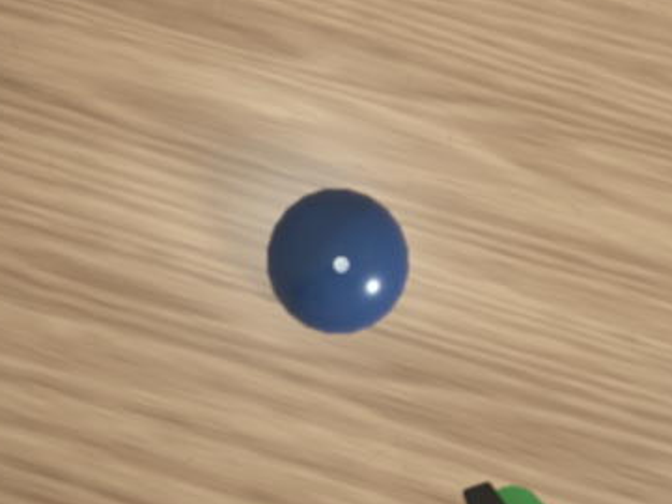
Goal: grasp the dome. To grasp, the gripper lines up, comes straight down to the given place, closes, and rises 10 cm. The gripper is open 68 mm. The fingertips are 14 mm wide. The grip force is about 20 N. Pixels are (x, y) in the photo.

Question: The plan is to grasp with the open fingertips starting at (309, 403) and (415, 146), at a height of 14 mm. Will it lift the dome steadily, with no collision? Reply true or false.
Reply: false
